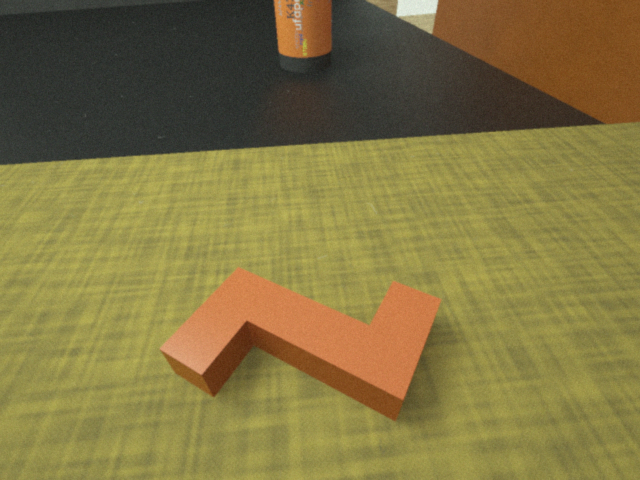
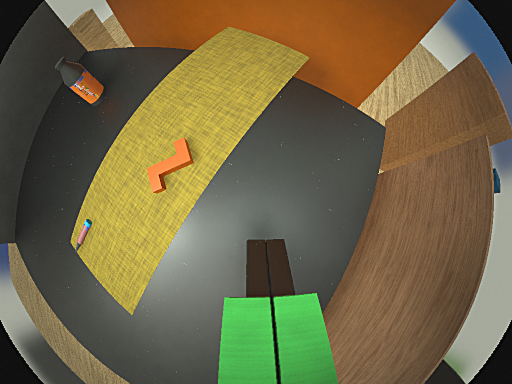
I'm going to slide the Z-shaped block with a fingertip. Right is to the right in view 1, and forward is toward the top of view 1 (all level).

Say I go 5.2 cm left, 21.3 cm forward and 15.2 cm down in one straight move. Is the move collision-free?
No.
